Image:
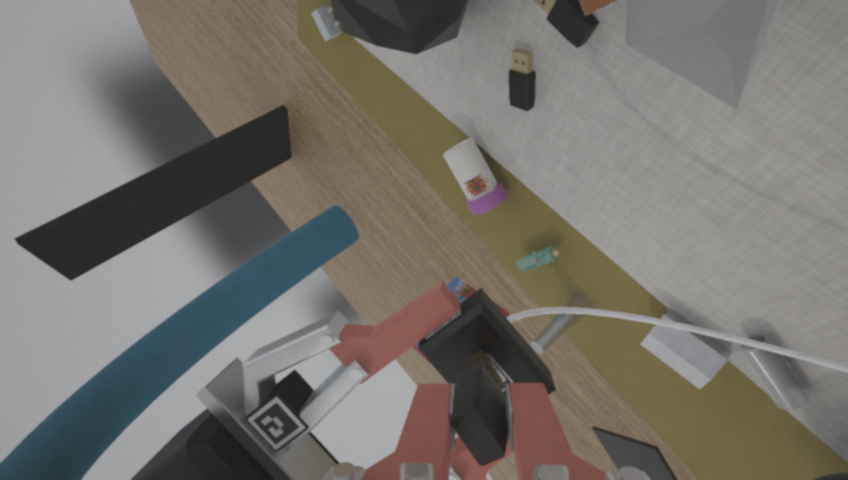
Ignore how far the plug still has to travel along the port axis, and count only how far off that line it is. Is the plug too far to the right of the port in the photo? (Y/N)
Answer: N
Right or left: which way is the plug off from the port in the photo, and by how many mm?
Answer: Left, 2.0 mm
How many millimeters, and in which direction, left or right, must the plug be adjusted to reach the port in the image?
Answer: 2.0 mm, right
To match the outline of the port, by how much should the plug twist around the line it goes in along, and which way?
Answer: Anticlockwise, 6°.
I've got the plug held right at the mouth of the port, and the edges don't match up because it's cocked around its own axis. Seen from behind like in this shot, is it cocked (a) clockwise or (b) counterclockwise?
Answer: a
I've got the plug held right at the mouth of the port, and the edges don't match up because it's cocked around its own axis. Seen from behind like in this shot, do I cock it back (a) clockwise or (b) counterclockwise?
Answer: b
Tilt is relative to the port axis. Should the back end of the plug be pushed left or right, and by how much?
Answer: Right, 6°
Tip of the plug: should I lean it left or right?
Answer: Left.
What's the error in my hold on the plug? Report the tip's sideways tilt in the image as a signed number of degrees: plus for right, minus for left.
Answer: 6°
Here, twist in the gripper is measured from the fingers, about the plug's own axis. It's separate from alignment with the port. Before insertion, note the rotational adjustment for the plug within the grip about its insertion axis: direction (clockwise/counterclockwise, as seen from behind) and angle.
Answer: Clockwise, 31°
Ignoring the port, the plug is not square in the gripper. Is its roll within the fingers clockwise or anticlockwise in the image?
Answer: Anticlockwise
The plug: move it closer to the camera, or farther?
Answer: Farther
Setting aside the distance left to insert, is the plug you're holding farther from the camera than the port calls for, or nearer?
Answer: Nearer
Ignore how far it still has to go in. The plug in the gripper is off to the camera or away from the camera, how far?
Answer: To the camera, 3.3 mm.
